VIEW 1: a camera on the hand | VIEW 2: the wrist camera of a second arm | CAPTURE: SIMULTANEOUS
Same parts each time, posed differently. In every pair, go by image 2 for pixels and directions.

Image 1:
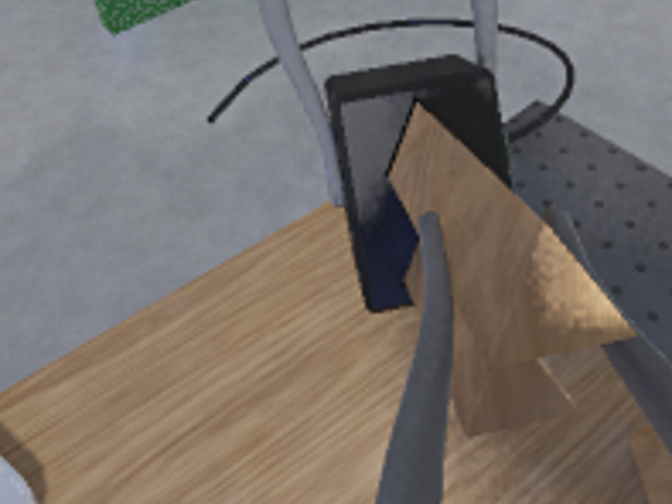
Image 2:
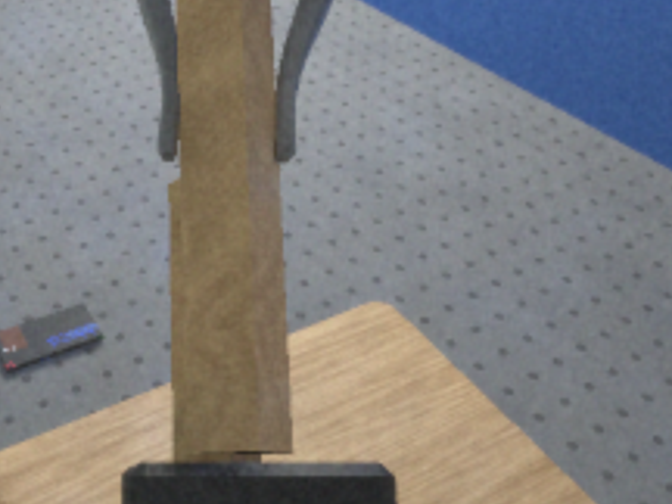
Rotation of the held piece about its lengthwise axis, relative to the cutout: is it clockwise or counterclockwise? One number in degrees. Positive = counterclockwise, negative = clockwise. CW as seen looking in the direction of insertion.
0.0

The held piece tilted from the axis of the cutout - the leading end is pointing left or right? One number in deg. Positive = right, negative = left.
+0.2

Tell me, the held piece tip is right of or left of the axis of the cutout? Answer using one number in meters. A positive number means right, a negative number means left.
0.0000

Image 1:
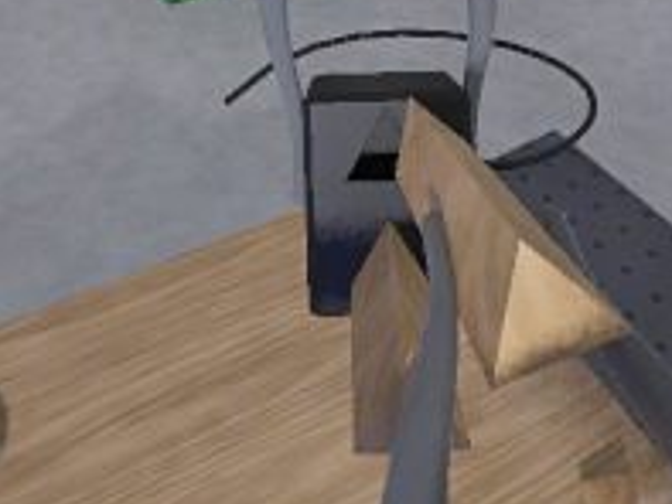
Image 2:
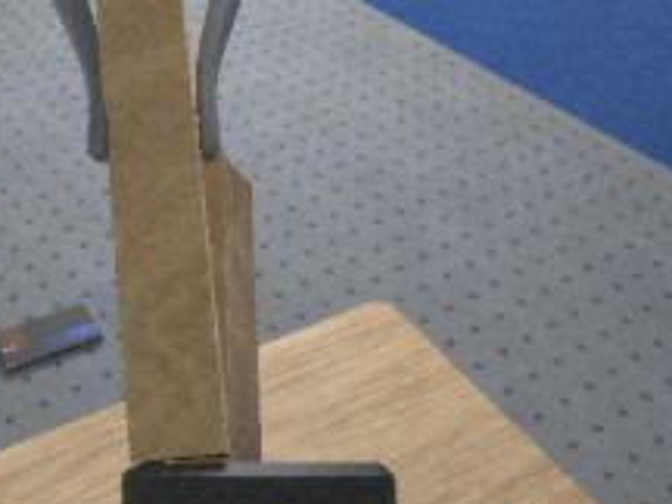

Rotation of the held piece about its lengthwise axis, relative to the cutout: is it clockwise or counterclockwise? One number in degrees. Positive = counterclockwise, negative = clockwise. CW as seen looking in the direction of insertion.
+18.6

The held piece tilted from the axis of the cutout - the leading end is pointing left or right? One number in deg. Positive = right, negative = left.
+4.1

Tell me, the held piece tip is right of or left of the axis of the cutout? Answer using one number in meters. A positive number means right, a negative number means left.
-0.0098

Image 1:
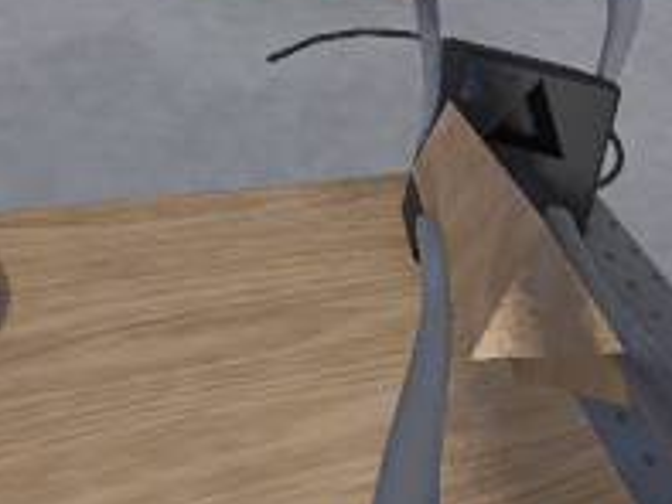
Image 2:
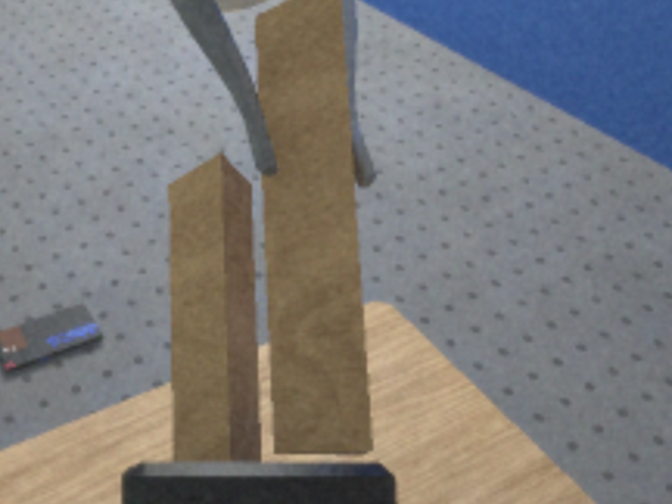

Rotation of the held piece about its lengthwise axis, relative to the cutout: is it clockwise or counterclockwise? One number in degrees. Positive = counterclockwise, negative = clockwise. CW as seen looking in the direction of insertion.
+15.6

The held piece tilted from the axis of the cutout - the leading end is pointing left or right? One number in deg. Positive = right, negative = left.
+0.2

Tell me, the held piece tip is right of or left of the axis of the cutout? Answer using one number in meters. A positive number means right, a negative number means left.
+0.0181

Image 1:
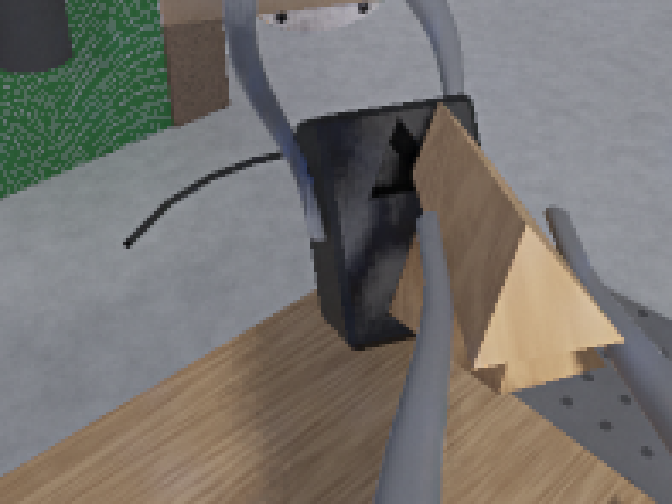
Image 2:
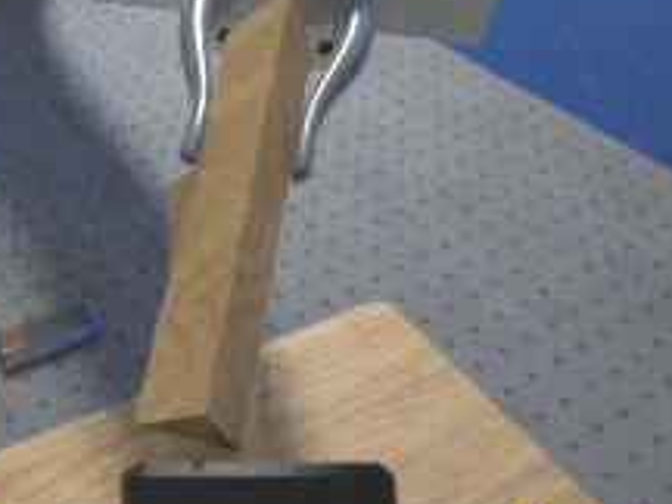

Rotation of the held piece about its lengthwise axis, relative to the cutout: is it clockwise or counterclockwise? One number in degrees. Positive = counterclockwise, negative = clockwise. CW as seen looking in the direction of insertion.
+2.4

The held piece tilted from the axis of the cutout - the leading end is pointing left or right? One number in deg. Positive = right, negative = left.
-11.8

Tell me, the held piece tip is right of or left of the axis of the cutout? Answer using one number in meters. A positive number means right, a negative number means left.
-0.0103
